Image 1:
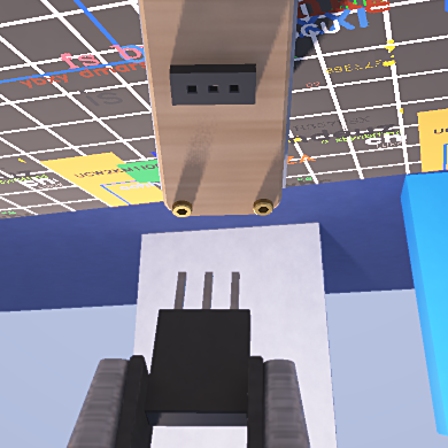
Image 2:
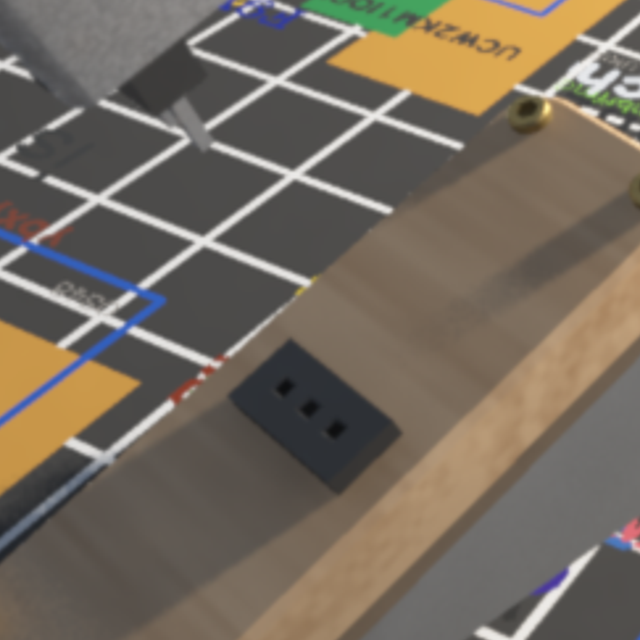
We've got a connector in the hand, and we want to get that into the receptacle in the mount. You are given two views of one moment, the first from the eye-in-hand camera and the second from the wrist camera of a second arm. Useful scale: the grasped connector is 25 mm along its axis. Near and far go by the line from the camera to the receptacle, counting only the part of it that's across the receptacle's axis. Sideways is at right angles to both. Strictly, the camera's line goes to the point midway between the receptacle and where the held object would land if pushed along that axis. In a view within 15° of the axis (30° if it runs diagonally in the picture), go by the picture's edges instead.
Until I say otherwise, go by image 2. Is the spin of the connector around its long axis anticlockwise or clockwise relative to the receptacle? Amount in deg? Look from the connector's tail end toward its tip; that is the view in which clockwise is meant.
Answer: anticlockwise, 1 deg
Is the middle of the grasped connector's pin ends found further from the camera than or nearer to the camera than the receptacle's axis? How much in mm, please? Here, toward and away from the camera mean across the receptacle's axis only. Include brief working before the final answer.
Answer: Image 2: tip at [172, 121], receptacle at [308, 407]
Image 1: tip at [209, 273], receptacle at [213, 89]
Let g be the gap along the axis, d the offset away from image 2's camera, and s the offset to the right in image 2
s ≈ 7.5 mm
In image 2 it looks 29.8 mm out along the axis: 0.66 g + 0.75 d - 0.02 s = 29.8
In image 1 it looks 0.3 mm across the axis (right is positive): 0.99 d - 0.11 s = 0.3
Solving: g = 44.1 mm, d = 1.1 mm
Final answer: further, 1.1 mm
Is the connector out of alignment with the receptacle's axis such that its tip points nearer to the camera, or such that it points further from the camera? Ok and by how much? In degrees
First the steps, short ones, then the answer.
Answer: Tip at [172, 121]
10 mm back along its center line: [122, 49]
If it were straight, that would be at [118, 48]
The difference has a component of 3.0 px nearer to the camera
At about 6.87 px/mm, that's 3.0 / 6.87 = 0.4 mm
Its tail end leans asin(0.4 / 10) = 2° that way, so its tip points further from the camera
Final answer: further, 2 deg
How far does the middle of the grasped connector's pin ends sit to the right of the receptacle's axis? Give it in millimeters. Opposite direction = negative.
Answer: 7.5
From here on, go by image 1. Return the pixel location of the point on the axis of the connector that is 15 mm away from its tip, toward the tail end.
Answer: [202, 355]
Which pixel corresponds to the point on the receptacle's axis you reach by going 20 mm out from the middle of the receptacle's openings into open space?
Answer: [211, 151]
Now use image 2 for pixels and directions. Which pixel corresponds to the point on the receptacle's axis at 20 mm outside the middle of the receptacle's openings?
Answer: [229, 313]
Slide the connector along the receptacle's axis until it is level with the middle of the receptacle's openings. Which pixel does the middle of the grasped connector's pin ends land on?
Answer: [355, 364]
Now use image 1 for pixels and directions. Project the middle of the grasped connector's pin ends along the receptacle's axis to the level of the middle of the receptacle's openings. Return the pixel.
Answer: [213, 112]
